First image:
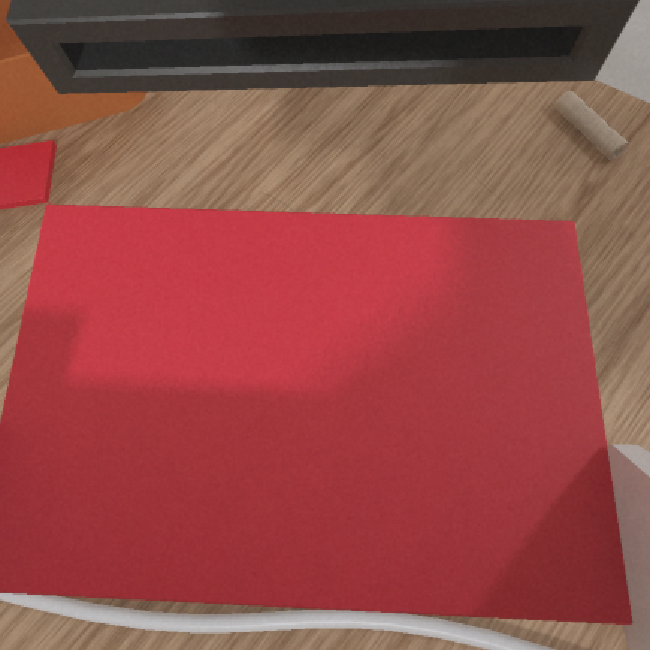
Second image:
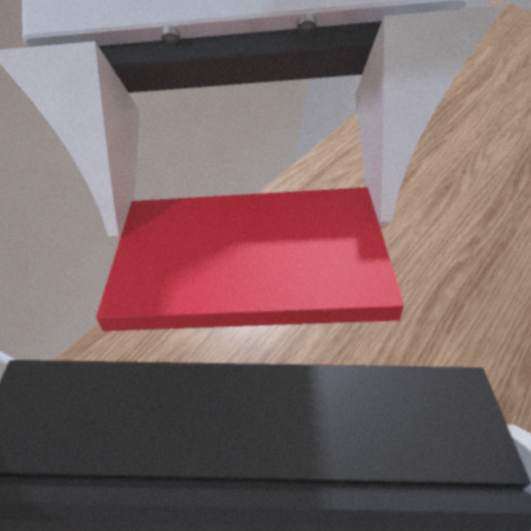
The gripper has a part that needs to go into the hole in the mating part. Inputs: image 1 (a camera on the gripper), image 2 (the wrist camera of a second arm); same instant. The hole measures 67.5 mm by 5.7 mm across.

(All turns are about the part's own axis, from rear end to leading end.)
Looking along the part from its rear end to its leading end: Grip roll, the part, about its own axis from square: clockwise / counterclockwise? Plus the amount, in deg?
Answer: 0 degrees
